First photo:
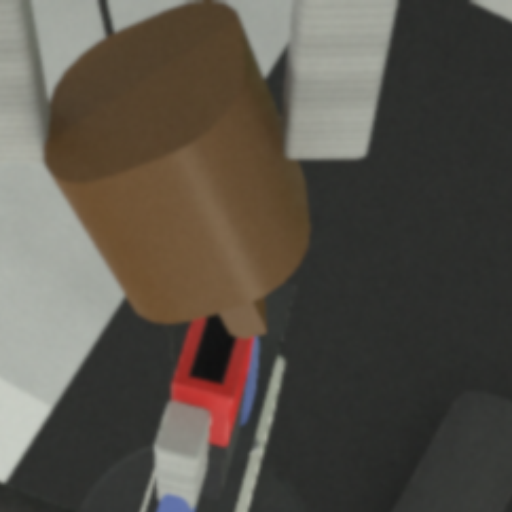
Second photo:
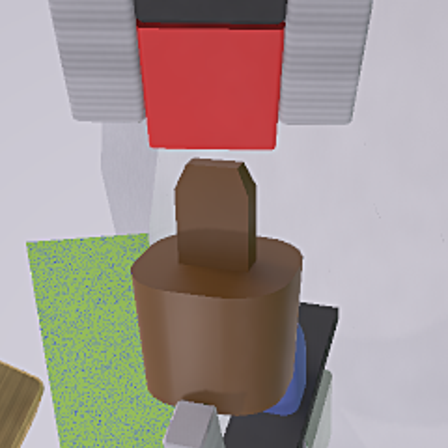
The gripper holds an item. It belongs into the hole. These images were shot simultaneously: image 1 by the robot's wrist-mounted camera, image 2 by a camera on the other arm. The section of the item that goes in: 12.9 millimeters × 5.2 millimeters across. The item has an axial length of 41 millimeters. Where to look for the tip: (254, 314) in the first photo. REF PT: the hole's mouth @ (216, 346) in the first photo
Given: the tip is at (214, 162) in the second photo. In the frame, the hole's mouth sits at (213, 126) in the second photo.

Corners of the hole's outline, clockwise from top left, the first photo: (210, 311), (240, 318), (221, 383), (190, 375)
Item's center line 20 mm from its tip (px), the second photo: (217, 276)
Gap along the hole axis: 11.8 mm
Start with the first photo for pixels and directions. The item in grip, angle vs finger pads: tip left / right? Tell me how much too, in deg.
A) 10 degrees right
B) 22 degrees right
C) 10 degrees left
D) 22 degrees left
B
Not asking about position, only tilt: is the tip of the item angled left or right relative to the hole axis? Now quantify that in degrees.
Right, 24 degrees
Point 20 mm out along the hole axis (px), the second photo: (214, 224)
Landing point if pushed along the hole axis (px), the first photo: (248, 354)
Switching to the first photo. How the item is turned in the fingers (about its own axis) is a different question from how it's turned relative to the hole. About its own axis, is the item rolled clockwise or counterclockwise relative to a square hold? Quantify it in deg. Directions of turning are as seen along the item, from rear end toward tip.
0 degrees
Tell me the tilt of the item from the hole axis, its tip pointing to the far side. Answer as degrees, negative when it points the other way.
-6
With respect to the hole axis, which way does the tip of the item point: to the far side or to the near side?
Near side
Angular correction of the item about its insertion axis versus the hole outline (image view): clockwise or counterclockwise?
clockwise
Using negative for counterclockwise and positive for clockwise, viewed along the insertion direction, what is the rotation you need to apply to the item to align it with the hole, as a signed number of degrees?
+17°
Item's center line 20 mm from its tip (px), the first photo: (207, 220)
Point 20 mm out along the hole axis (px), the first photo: (221, 273)
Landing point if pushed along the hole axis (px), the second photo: (214, 99)
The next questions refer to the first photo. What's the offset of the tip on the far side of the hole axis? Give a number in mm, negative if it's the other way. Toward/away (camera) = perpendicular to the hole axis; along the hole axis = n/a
-0.9
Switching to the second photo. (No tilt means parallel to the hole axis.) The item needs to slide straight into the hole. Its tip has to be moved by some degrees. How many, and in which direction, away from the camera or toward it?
25 degrees, toward the camera.
